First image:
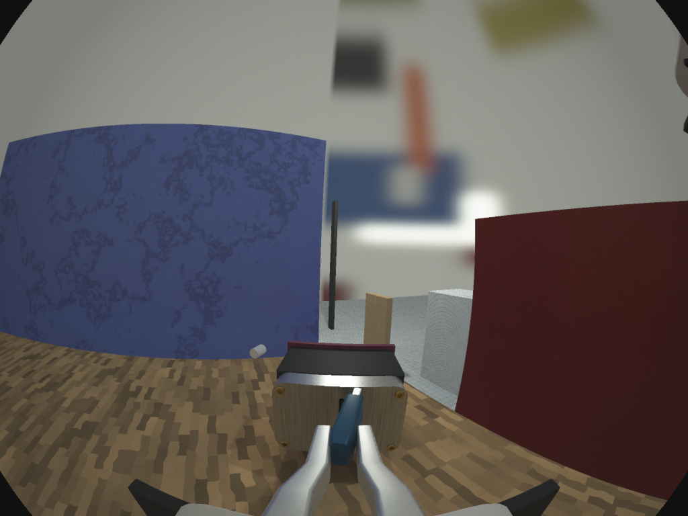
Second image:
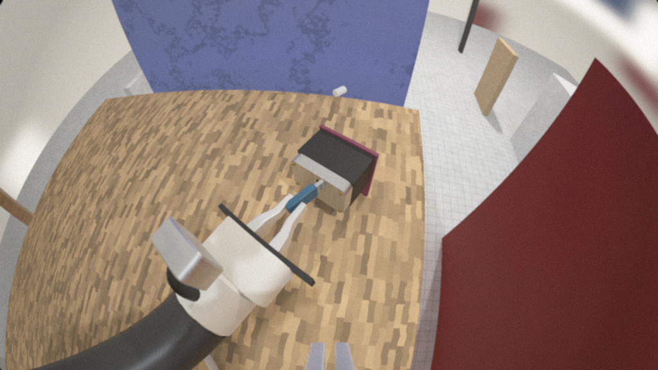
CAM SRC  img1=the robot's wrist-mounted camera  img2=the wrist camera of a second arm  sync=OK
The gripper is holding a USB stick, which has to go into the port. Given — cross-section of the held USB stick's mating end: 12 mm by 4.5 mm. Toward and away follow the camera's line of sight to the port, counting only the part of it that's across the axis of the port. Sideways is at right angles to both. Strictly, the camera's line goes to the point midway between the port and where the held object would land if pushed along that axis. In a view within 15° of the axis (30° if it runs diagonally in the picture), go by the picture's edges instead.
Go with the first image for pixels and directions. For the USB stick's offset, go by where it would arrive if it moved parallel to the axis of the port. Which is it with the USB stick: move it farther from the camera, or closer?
Move it farther from the camera, 8 mm.
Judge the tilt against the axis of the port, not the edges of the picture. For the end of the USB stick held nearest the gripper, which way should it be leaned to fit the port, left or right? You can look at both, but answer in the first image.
right
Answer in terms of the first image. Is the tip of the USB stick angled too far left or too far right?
Too far right
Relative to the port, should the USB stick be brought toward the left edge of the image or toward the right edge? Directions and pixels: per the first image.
It should be brought toward the left edge.
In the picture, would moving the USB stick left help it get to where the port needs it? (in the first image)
Yes
